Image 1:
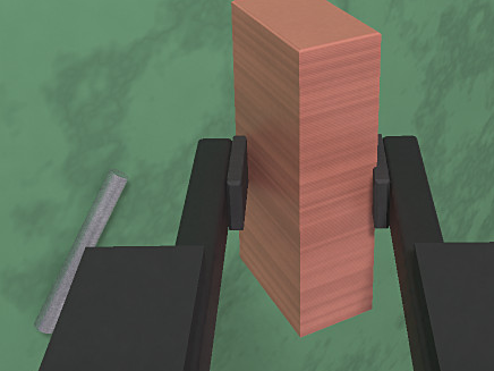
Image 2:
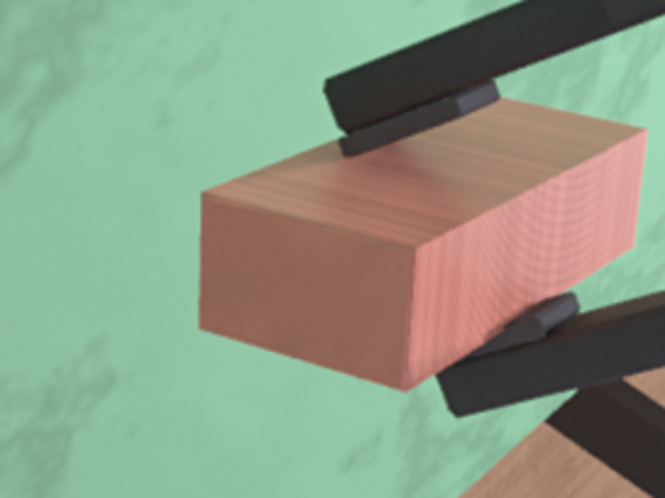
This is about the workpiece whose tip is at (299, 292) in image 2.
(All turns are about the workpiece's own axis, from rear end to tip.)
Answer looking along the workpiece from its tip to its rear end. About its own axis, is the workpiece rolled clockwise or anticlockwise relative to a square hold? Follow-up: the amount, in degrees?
28.7° clockwise

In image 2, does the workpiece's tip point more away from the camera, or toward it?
Toward

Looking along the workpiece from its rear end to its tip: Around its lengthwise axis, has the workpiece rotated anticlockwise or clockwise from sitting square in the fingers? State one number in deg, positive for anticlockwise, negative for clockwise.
28.7
